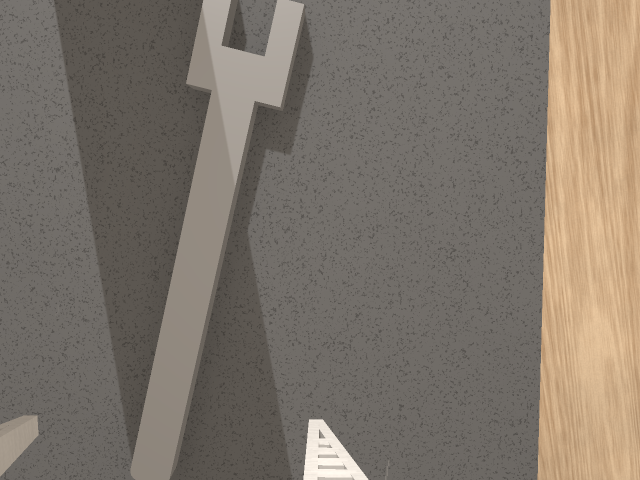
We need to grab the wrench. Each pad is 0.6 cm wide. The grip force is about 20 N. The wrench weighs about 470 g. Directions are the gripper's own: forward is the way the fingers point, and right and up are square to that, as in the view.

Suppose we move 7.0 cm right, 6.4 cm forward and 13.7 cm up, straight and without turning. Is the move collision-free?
Yes
